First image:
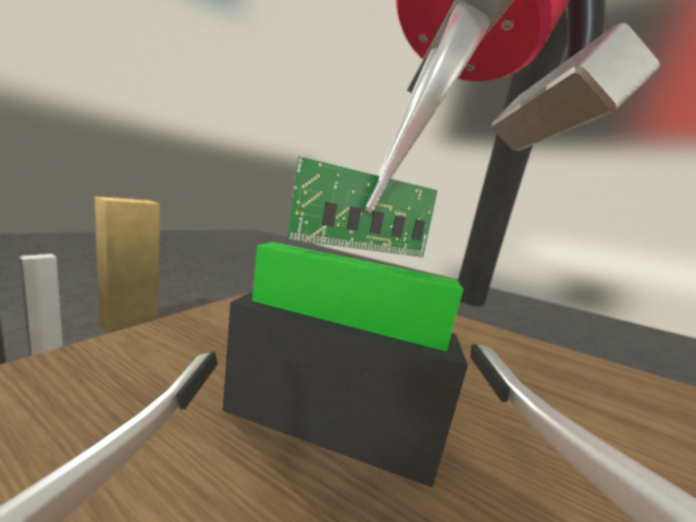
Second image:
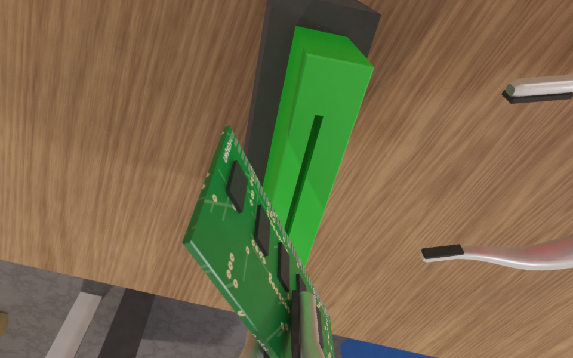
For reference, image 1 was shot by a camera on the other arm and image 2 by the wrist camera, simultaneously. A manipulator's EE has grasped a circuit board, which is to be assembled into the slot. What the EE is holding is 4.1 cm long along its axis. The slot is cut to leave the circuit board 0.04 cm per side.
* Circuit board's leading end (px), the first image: [361, 249]
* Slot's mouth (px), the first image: [354, 261]
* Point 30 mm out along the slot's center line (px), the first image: [363, 208]
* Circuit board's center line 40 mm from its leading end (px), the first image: [374, 176]
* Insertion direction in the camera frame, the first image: [-0.16, 0.97, 0.21]
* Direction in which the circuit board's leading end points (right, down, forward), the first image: [-0.17, 0.97, 0.15]
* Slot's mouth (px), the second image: [287, 230]
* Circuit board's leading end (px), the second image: [287, 239]
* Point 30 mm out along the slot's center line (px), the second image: [293, 308]
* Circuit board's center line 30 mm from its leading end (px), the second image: [287, 327]
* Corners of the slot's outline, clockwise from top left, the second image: [313, 118], [322, 120], [269, 305], [263, 304]
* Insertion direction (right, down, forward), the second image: [-0.05, -0.56, 0.82]
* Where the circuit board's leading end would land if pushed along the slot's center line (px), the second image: [286, 224]
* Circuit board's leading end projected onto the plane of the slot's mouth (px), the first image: [359, 261]
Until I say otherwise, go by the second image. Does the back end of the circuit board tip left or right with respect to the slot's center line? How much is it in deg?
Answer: Left, 3 degrees
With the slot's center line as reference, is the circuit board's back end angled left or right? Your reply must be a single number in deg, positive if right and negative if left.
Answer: -3
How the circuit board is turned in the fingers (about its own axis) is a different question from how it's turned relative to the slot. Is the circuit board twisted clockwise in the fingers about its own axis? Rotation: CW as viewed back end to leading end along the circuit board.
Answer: No
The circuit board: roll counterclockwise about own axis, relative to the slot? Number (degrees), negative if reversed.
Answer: 33
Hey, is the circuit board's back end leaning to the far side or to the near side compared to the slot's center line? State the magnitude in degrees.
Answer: Near side, 1 degree
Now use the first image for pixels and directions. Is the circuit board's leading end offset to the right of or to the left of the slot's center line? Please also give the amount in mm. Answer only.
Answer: Right, 2.8 mm
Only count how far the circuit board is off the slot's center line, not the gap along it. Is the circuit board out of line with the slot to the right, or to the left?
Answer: right
